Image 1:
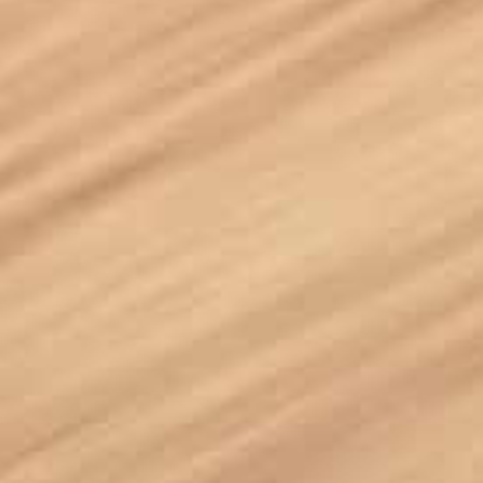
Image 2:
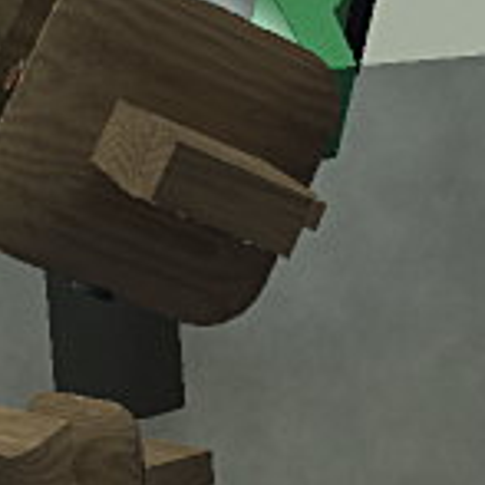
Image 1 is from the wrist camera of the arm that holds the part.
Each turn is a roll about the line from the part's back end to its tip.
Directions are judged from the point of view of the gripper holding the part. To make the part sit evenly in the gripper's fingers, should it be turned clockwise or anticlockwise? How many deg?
clockwise, 27 degrees

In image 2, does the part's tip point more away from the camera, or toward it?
toward
